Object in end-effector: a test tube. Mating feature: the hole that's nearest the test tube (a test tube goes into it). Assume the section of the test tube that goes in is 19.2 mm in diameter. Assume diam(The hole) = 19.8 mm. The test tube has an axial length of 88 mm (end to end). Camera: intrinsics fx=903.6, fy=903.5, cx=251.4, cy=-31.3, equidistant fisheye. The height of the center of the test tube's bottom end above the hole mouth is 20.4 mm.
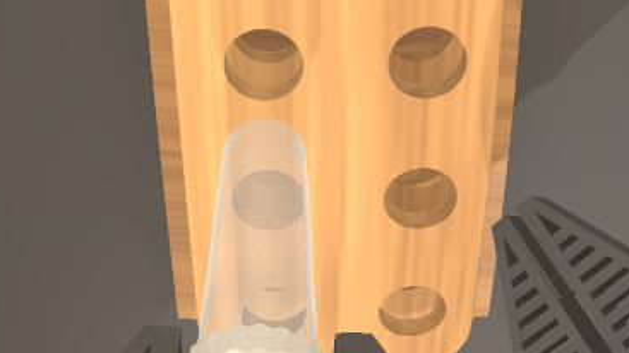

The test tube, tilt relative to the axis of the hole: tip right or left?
left
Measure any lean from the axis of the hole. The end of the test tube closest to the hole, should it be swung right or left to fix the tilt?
It should be swung right.
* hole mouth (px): [263, 65]
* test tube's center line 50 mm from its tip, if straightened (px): [249, 293]
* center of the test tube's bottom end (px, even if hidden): [264, 153]
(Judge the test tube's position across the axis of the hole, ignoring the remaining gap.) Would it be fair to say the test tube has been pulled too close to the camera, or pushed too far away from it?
pushed
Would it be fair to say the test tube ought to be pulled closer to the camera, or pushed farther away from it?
pulled
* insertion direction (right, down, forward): [0.07, -0.34, 0.94]
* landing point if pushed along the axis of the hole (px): [268, 111]
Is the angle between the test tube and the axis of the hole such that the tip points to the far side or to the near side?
far side
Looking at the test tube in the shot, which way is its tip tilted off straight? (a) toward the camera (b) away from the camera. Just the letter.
b
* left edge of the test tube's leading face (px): [227, 150]
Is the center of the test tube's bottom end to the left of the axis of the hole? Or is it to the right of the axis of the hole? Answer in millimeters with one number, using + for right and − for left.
3
